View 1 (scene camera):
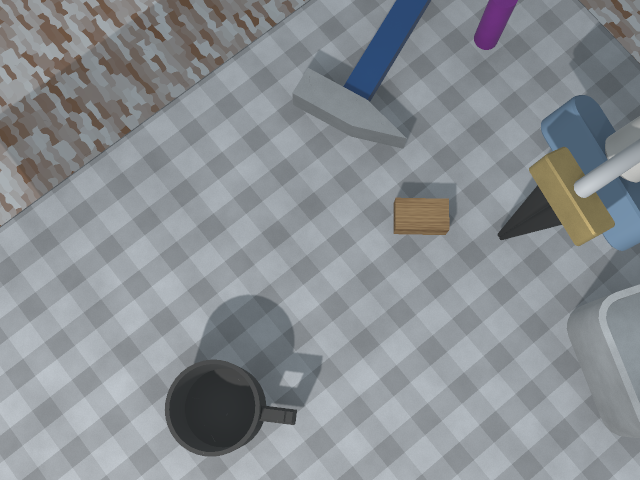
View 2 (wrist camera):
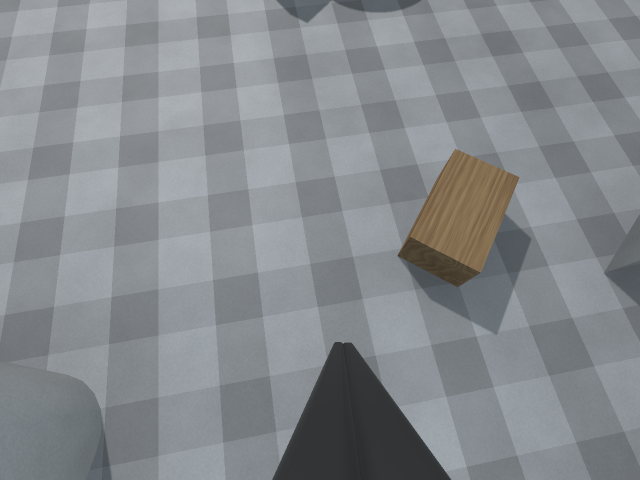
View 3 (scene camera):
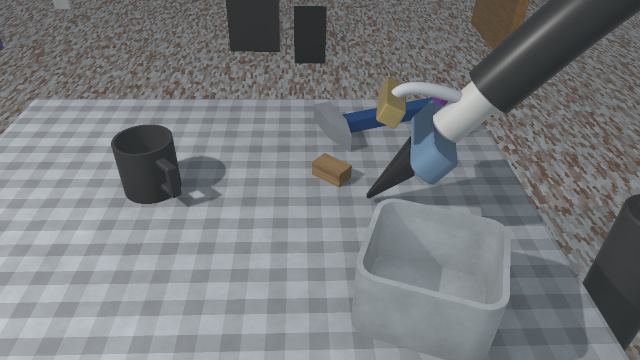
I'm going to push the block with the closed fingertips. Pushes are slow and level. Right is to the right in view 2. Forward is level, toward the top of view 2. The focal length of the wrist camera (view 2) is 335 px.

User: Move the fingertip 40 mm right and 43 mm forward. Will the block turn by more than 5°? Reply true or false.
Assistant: false
